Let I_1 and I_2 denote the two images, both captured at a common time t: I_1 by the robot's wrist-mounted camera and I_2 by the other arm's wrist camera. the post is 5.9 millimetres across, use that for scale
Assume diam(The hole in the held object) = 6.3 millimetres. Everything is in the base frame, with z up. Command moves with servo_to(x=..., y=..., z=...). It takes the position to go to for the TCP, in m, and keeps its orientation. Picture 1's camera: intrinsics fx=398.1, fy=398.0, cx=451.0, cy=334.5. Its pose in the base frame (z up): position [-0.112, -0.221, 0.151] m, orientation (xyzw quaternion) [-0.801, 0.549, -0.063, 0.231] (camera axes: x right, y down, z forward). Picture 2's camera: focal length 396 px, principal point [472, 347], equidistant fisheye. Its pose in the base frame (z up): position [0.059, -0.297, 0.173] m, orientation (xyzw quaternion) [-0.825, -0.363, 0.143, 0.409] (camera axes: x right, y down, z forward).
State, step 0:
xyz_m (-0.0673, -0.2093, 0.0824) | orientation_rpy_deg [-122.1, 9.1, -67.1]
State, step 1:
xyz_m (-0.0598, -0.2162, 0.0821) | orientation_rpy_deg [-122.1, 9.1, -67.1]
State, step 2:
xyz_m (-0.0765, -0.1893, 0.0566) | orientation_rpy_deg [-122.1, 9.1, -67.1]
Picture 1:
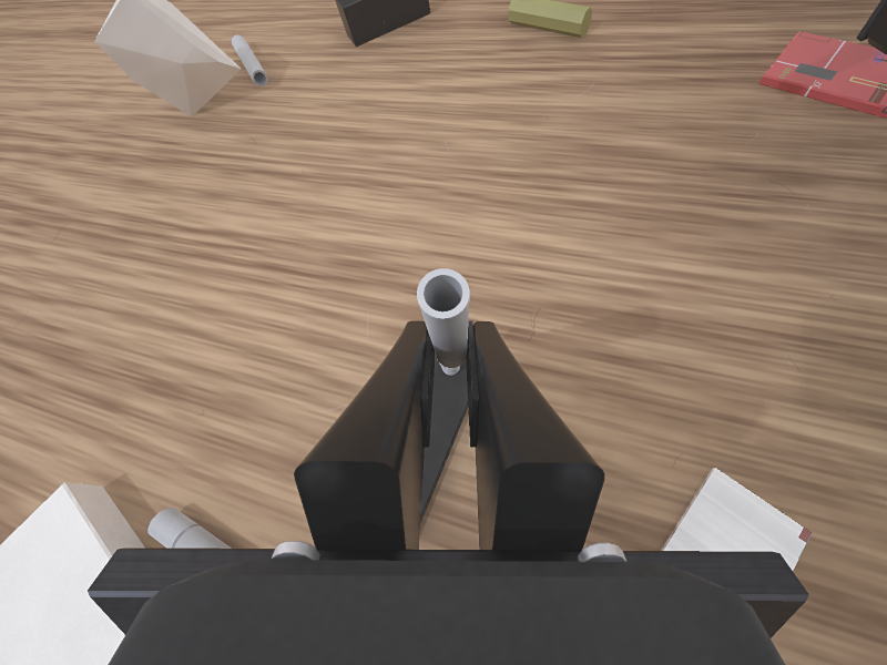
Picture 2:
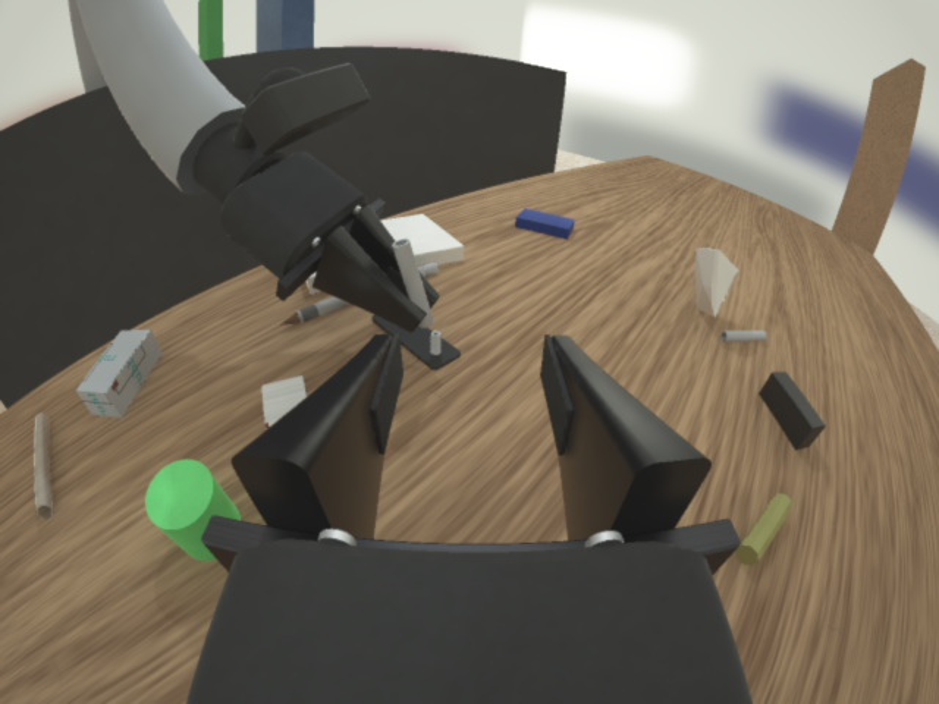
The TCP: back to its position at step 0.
servo_to(x=-0.0673, y=-0.2093, z=0.0824)
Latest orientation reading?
[-122.1, 9.1, -67.1]
